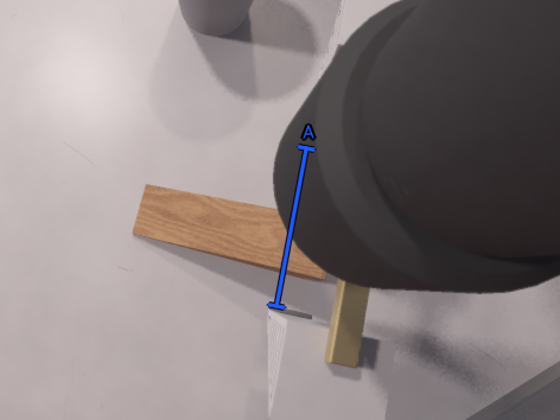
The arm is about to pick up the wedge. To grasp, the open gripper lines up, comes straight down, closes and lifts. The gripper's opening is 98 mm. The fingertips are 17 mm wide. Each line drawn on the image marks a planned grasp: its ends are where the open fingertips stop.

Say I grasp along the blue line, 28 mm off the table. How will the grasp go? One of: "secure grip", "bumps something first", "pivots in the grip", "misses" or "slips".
secure grip
